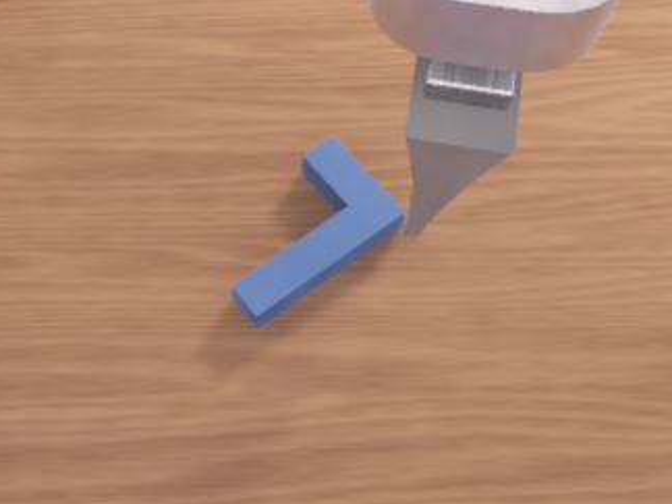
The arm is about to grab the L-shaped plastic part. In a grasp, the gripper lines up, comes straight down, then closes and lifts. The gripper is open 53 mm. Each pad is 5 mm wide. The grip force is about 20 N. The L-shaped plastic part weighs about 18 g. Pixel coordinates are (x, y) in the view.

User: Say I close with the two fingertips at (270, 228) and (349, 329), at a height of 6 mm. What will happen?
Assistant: It's held firmly, and lifts cleanly.
